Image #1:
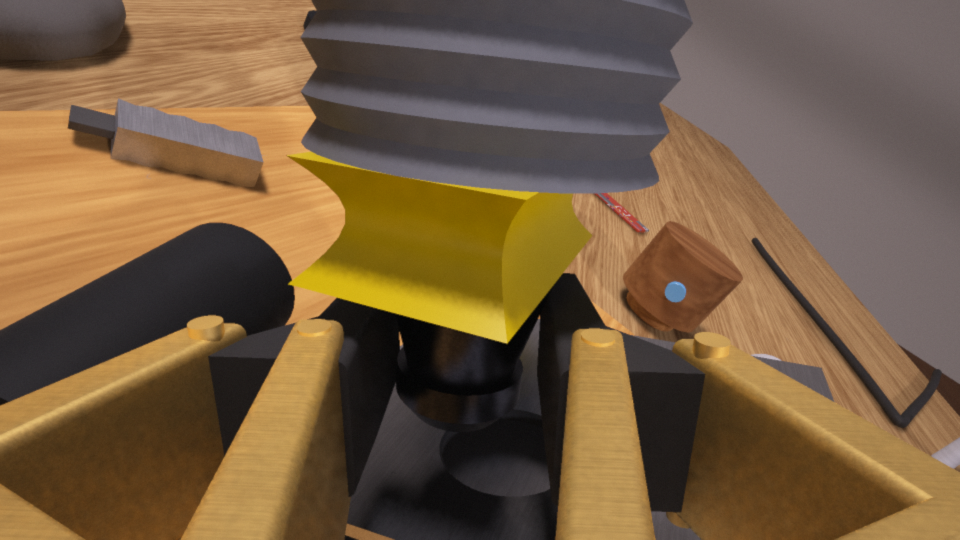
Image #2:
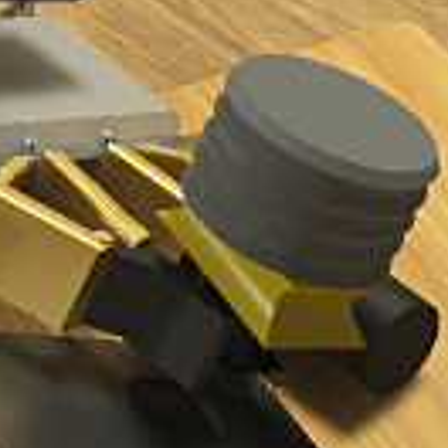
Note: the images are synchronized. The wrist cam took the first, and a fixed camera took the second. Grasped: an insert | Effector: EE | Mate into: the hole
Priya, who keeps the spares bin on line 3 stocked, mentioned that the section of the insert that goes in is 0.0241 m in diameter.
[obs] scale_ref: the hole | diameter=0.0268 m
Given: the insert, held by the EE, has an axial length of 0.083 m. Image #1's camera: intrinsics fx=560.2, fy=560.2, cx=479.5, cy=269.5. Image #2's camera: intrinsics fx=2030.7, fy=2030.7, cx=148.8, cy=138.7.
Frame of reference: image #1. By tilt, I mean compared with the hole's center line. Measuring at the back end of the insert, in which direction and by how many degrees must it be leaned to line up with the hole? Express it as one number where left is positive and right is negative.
+5°

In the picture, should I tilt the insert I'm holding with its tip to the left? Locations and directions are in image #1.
No
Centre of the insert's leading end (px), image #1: [456, 404]
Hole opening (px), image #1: [507, 447]
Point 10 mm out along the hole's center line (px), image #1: [509, 405]
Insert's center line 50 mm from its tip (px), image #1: [482, 150]
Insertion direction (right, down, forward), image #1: [-0.02, 0.94, 0.34]
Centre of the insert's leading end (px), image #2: [213, 373]
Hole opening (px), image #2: [174, 409]
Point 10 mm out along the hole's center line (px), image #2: [191, 378]
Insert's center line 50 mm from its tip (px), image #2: [286, 219]
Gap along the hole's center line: 9.7 mm
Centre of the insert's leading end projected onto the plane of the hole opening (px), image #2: [197, 402]
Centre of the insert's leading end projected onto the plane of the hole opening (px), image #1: [455, 445]

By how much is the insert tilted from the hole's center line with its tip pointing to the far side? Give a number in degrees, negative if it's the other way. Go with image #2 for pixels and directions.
4

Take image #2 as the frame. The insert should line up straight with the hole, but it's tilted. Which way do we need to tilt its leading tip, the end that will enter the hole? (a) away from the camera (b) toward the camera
b
